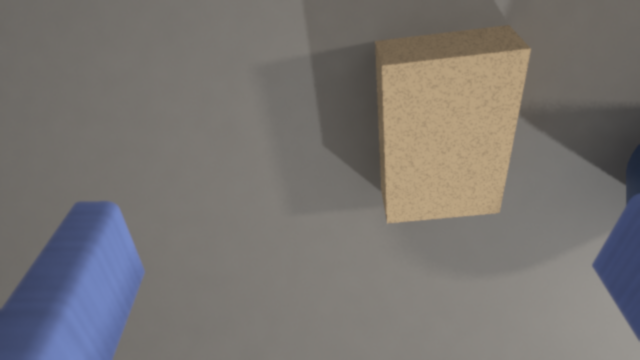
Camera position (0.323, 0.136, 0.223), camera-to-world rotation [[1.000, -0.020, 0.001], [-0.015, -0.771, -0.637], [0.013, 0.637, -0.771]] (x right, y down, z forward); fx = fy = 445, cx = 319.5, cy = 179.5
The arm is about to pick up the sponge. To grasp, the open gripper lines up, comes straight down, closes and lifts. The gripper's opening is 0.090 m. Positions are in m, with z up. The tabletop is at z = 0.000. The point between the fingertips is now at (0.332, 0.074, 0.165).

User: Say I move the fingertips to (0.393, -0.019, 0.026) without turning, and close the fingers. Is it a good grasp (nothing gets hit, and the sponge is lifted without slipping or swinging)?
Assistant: Yes.

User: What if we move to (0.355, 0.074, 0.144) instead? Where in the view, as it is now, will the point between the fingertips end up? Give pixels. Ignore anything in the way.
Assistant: (463, 167)

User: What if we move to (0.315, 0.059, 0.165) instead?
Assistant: (286, 291)

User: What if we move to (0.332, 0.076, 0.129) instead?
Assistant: (357, 126)

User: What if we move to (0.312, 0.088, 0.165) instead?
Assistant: (257, 185)

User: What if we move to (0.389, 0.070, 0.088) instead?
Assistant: (518, 71)

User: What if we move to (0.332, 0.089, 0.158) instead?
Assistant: (372, 155)

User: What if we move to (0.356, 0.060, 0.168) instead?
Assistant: (486, 295)
